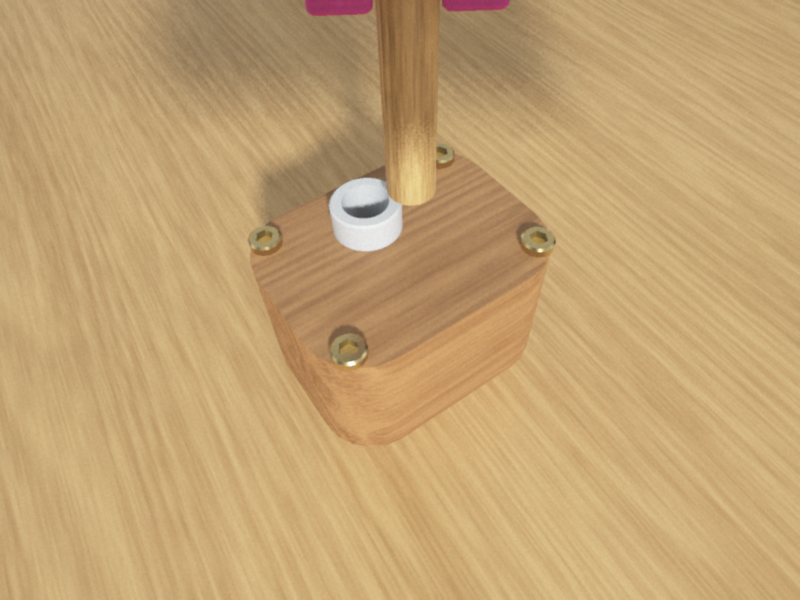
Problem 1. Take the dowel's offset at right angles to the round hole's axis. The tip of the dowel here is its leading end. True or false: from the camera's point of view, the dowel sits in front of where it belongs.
True

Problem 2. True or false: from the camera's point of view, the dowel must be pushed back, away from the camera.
True

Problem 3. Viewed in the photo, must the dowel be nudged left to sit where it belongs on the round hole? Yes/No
Yes
